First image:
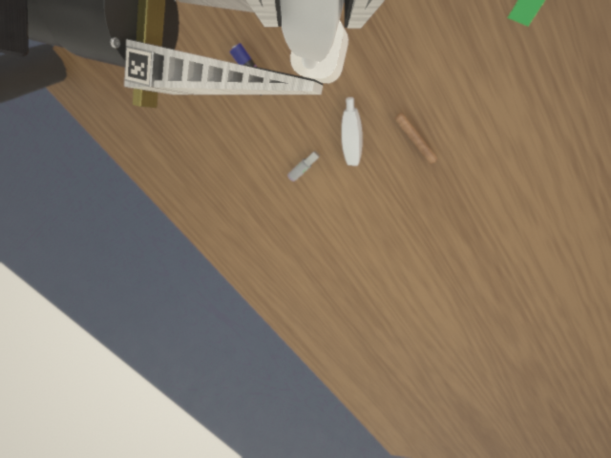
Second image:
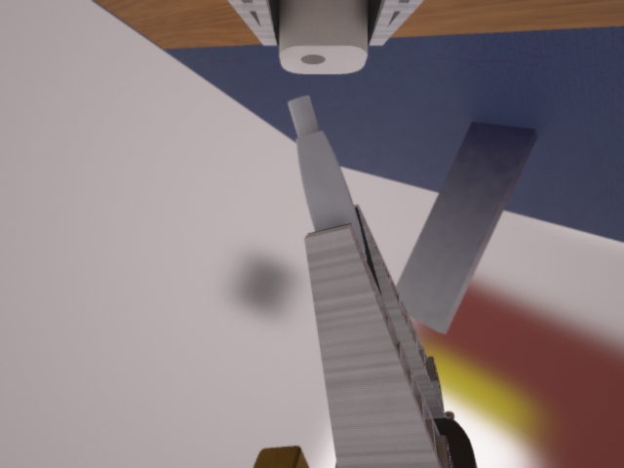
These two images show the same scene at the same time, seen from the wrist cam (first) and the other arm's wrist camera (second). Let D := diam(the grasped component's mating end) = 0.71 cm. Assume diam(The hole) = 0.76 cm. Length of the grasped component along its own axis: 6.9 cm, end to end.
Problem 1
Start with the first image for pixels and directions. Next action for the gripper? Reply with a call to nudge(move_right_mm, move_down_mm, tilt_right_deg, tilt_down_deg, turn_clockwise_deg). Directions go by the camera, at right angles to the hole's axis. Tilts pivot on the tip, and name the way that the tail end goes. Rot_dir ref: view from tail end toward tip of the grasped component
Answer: nudge(-1.7, -5.2, -14, 14, 0)
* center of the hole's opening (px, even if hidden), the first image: (311, 52)
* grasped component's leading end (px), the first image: (310, 60)
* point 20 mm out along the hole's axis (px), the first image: (300, 42)
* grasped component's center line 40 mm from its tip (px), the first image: (313, 4)
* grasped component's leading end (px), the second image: (298, 98)
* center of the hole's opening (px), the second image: (313, 59)
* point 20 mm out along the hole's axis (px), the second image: (313, 126)
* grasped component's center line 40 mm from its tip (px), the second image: (333, 217)
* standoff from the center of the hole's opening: 11 mm
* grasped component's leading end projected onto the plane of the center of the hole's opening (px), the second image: (298, 63)
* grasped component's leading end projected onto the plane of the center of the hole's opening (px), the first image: (315, 65)

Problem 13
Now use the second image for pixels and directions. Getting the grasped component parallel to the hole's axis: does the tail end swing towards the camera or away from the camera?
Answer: towards

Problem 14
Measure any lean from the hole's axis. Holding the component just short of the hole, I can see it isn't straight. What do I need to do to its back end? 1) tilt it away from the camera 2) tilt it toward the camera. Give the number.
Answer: 2
